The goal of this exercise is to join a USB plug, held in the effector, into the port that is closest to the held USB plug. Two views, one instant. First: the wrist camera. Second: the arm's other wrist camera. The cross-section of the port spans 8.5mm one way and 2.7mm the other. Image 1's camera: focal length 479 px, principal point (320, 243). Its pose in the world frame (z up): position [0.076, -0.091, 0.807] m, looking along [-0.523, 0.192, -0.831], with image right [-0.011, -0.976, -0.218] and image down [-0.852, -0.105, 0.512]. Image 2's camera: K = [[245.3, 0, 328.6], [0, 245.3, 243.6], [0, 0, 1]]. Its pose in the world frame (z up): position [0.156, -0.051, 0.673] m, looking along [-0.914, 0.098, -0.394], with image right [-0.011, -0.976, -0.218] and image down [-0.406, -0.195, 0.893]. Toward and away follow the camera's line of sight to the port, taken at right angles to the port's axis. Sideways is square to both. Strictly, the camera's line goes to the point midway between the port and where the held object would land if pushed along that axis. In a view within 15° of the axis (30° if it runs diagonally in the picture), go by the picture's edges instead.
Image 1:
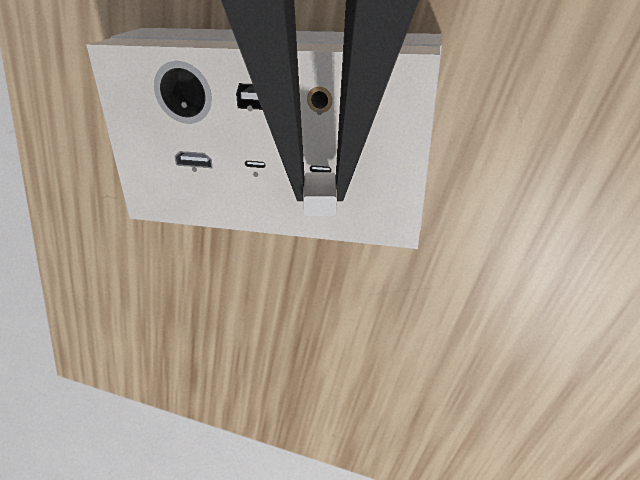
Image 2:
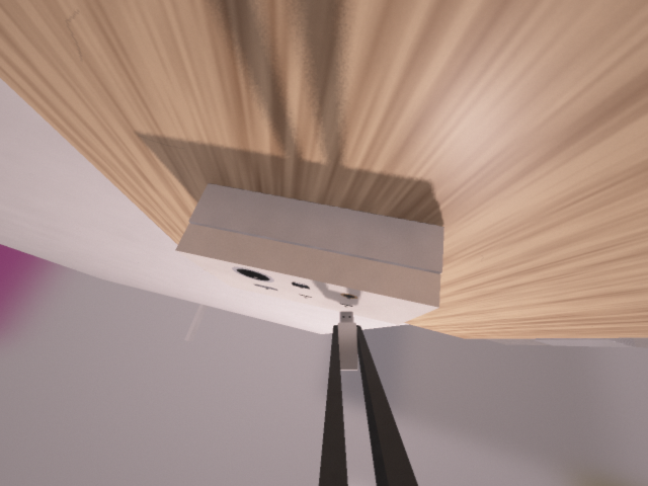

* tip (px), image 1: (320, 175)
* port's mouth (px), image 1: (320, 169)
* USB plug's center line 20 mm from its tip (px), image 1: (320, 193)
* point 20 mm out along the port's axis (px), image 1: (307, 192)
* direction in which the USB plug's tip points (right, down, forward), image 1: [0.00, -0.44, 0.90]
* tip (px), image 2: (346, 311)
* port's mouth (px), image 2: (346, 305)
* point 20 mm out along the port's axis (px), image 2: (339, 339)
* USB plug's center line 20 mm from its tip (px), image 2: (347, 347)
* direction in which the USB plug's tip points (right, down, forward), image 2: [0.00, -0.87, 0.49]
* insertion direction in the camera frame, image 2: [0.22, -0.89, 0.39]
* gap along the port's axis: 3.7 mm
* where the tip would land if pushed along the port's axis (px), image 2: (347, 305)
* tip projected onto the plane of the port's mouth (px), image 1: (322, 171)
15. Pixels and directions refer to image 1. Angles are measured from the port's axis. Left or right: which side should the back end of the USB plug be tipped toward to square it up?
Left
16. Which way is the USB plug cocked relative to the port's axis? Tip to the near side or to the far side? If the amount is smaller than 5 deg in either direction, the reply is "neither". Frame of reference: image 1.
far side
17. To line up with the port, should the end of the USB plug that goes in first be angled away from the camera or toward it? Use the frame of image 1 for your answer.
toward
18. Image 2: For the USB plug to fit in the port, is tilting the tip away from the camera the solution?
No
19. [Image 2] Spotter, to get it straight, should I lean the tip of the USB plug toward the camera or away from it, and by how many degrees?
Toward the camera, 6°
